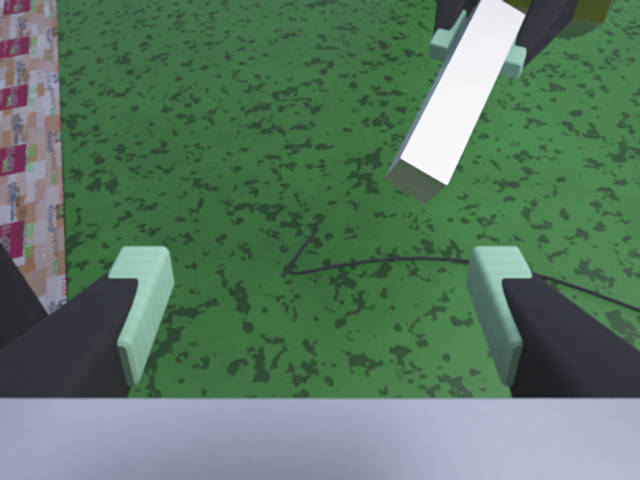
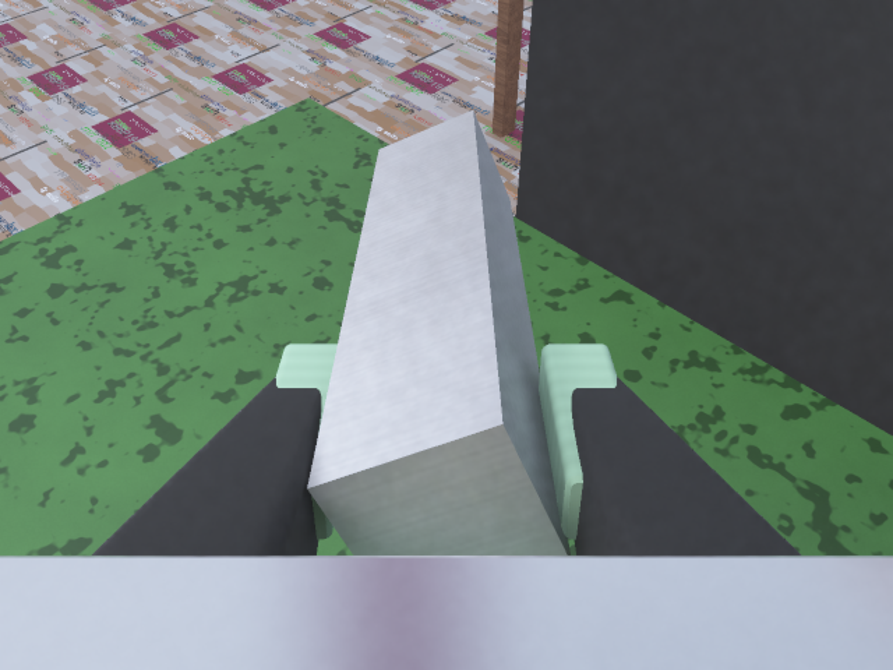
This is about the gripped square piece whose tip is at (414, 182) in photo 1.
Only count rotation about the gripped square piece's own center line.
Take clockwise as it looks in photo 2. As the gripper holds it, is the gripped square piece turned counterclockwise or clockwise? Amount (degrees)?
23° counterclockwise
